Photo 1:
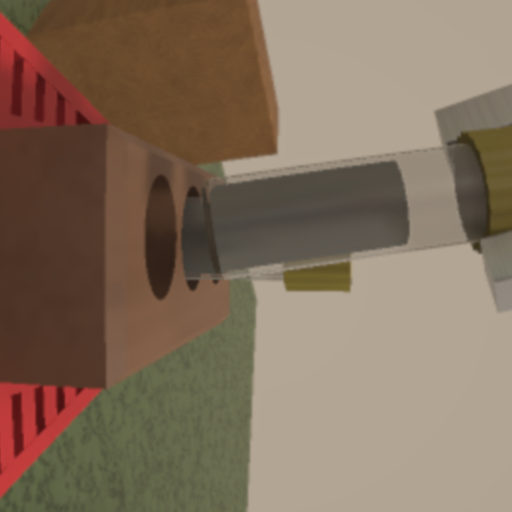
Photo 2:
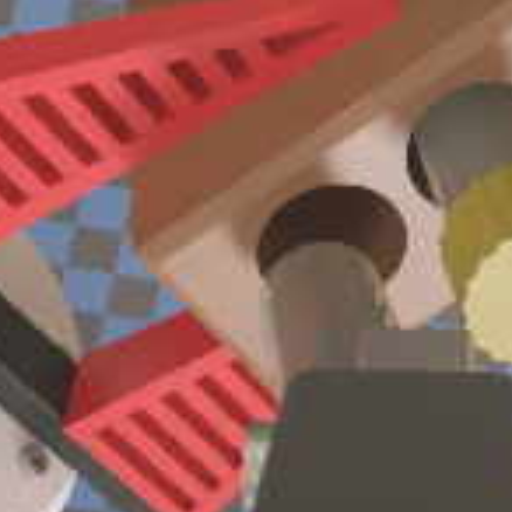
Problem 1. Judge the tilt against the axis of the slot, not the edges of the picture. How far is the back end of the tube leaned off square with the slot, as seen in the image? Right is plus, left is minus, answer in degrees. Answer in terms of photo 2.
2°
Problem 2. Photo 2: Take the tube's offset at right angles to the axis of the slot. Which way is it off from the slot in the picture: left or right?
Left
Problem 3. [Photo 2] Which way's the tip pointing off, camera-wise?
Away from the camera.
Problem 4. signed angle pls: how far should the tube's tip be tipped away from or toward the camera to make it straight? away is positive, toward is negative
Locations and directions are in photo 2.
-11°
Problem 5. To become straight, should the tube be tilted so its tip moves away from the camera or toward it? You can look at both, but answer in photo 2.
It should be tilted so its tip moves toward the camera.
